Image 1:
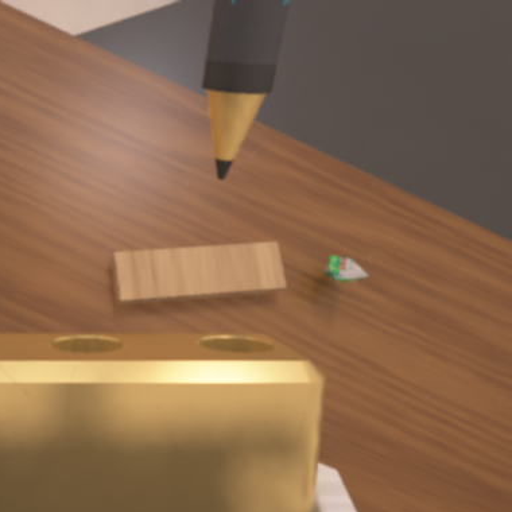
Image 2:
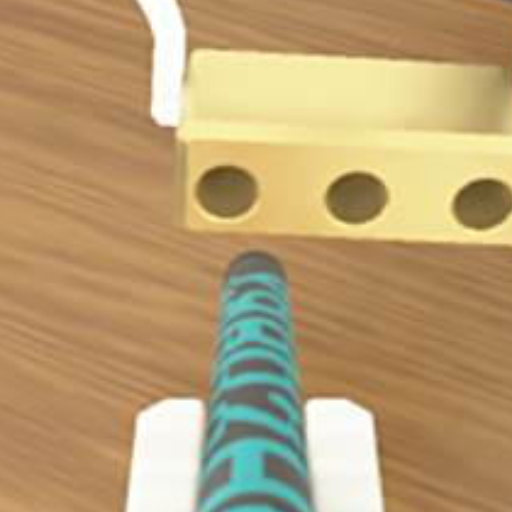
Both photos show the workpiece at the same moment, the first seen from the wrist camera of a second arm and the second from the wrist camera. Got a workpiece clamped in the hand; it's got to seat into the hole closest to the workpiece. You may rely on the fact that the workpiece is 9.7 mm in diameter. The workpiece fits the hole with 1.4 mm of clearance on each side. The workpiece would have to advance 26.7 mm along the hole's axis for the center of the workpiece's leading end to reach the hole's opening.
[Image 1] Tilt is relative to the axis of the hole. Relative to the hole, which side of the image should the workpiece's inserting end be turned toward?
Right

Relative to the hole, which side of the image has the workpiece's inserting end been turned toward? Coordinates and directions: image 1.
Left
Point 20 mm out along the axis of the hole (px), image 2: (225, 253)
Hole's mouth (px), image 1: (235, 343)
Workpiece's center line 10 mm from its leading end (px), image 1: (232, 109)
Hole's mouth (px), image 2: (227, 193)
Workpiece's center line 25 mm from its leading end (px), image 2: (255, 306)
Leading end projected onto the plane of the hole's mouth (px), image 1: (212, 348)
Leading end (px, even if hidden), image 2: (255, 259)

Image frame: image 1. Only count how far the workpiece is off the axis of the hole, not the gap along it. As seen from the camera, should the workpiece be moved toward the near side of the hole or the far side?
far

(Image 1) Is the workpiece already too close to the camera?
Yes
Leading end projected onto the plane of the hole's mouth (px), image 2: (253, 177)
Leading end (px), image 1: (220, 178)

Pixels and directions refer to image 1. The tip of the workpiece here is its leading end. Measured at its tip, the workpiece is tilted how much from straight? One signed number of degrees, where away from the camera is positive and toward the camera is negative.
+19°

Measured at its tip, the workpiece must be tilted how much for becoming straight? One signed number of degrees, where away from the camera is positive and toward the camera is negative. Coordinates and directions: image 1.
-19°

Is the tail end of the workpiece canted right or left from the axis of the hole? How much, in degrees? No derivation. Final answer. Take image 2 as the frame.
1° left

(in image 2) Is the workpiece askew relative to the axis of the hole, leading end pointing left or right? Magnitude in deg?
1° right
